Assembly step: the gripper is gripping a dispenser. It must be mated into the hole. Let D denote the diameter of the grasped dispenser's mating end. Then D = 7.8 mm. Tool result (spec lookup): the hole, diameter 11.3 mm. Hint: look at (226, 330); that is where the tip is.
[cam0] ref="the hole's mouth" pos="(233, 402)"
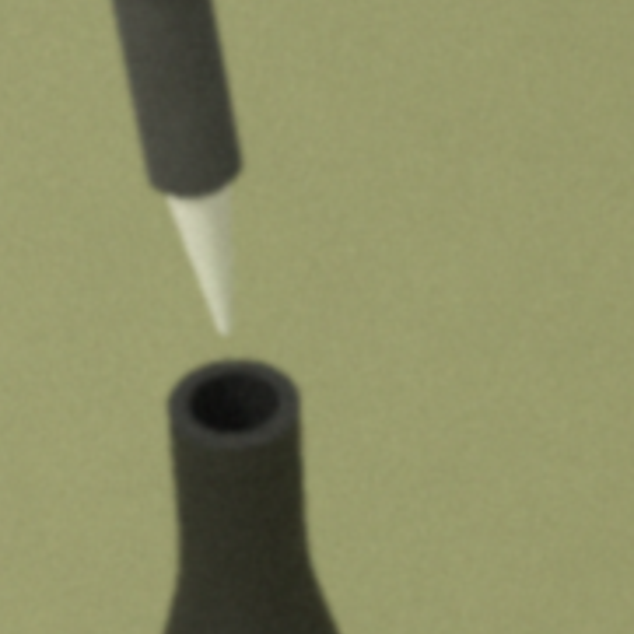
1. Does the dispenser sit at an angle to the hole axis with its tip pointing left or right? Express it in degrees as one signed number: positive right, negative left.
5.7

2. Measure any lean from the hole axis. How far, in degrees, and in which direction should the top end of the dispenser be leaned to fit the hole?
5.7° to the right

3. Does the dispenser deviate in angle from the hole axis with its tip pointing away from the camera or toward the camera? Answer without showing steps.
toward

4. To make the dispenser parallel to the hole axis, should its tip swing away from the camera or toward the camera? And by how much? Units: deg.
away, 4.9°

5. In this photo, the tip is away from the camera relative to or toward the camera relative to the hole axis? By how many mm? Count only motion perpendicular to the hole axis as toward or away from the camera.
toward, 12.7 mm
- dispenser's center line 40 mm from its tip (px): (169, 36)
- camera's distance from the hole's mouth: 47.0 cm
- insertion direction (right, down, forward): [0.02, 0.76, 0.65]
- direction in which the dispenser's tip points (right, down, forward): [0.12, 0.80, 0.58]
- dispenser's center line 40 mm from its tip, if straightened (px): (207, 50)
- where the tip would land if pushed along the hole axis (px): (236, 475)
